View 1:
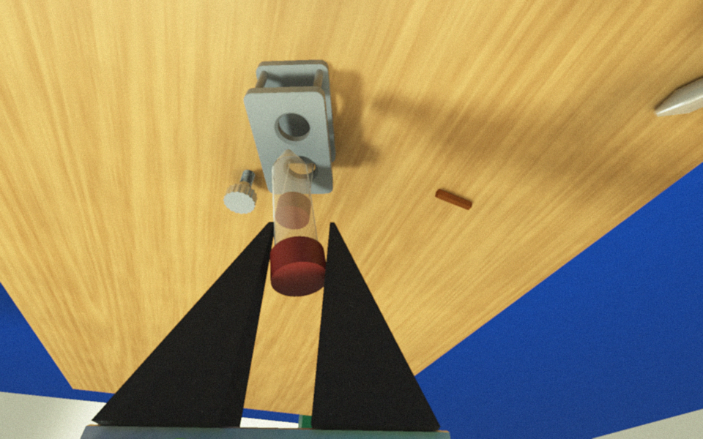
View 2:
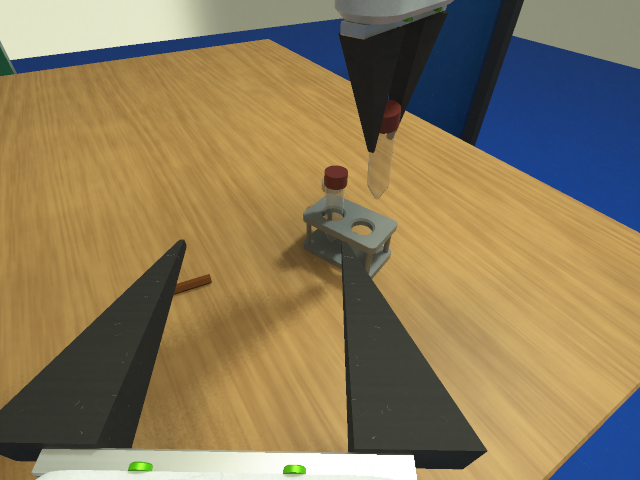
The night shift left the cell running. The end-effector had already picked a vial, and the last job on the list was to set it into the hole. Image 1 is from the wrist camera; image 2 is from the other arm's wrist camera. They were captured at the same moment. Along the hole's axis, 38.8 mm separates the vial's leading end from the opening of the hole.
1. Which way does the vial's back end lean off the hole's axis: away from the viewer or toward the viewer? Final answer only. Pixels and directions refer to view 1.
Toward
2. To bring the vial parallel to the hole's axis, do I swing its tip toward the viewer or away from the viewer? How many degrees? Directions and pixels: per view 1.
Toward, 6 degrees
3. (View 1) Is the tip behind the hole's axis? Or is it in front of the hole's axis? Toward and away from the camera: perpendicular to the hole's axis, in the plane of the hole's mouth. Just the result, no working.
In front
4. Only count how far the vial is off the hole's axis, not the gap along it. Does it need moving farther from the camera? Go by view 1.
Yes.
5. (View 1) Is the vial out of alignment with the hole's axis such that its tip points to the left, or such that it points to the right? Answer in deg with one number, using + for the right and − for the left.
-10
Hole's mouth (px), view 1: (293, 129)
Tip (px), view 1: (288, 152)
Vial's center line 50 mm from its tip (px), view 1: (294, 220)
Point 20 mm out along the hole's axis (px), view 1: (289, 149)
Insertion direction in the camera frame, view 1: [0.02, -0.73, 0.68]
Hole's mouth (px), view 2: (362, 226)
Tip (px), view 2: (376, 197)
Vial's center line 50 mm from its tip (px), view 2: (381, 146)
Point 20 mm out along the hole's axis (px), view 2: (364, 208)
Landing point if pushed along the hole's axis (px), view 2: (371, 233)
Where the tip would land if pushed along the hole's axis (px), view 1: (297, 112)
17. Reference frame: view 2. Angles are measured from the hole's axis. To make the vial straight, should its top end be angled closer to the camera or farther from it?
It should be angled farther from the camera.
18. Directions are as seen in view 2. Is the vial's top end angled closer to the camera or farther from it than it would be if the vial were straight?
It's angled closer to the camera.
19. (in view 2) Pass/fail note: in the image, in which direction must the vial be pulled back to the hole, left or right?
Left
